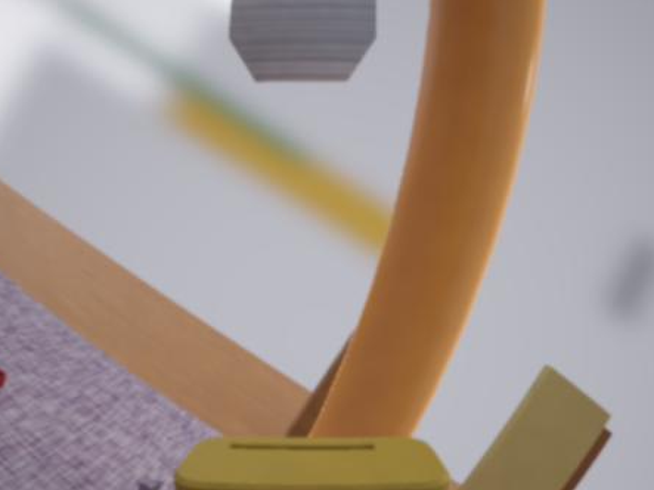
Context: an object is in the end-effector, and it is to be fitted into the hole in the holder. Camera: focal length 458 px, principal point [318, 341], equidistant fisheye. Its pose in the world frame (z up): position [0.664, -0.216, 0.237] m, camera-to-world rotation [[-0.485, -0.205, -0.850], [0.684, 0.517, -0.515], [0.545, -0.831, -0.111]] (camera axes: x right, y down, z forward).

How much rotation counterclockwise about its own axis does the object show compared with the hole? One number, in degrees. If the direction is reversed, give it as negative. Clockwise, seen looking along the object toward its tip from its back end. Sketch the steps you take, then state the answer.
Across its tip, its midline runs from [255, 82] to [346, 81]
Matched to the hole, that would run from [255, 81] to [346, 81]
So it's rolled about 1° clockwise
So: -1

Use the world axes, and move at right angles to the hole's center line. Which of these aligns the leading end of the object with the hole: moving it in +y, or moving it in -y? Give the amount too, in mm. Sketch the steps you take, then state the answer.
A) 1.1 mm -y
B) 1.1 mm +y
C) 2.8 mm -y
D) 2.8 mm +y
Move right ≈ 0.1 mm, along [-0.52, 0.66, 0.54]
Move away from the camera ≈ 4.7 mm, along [-0.80, -0.60, -0.03]
y: 0.1 × 0.66 + 4.7 × -0.6 = -2.8 mm
So: C

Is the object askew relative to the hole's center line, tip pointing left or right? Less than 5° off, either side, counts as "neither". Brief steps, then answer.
Tip at [300, 81]
10 mm back along its center line: [302, 26]
If it were straight, that would be at [301, 30]
The difference has a component of 0.7 px right
At about 6.13 px/mm, that's 0.7 / 6.13 = 0.1 mm
Its back end leans asin(0.1 / 10) = 1° that way, so its tip points left
So: neither

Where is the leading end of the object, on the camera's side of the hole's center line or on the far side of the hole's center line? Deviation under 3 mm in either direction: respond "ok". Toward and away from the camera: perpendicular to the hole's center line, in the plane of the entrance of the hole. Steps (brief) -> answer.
Tip at [300, 81], hole at [301, 446]
Gap along the axis ≈ 60.3 mm
Pushed straight in, it lands at [301, 456]
Its miss has a component of 10.0 px towards the camera
Scale that way ≈ 2.13 px/mm
Offset = 10.0 / 2.13 = 4.7 mm
So: Camera's side

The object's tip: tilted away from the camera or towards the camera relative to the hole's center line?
Away

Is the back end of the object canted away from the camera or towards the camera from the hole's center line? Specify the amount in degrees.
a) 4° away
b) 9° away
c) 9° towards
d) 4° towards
c

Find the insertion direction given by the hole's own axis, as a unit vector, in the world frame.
[-0.31, 0.45, -0.84]

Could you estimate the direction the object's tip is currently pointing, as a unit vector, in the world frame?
[-0.42, 0.34, -0.84]

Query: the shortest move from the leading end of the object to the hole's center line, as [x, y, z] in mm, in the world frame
[-3.8, -2.8, -0.1]
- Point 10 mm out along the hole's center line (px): [300, 390]
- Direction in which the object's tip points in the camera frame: [-0.02, 0.96, 0.28]
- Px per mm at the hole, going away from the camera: 2.0
